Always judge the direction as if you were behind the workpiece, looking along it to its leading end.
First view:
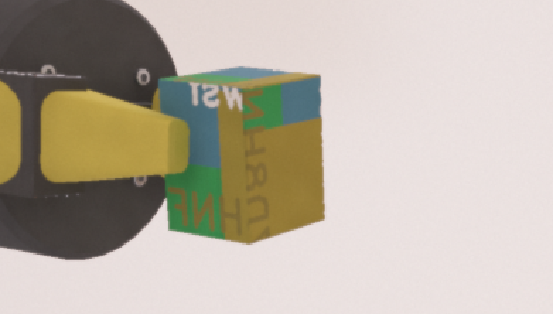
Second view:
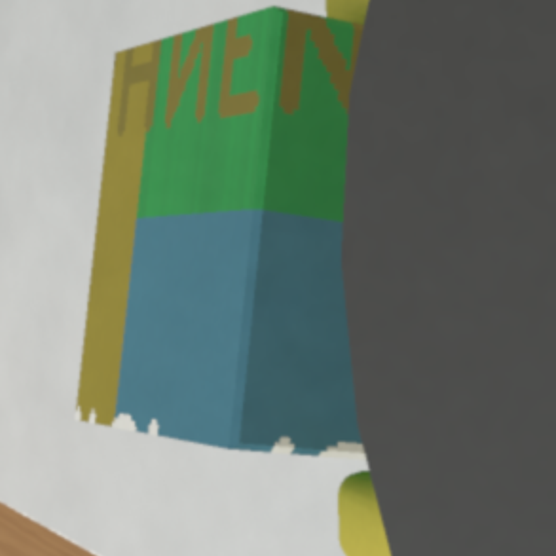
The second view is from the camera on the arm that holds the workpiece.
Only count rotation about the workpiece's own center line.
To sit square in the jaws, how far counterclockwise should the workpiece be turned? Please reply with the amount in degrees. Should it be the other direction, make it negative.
8
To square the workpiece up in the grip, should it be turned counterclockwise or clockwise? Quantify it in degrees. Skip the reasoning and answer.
counterclockwise, 8 degrees
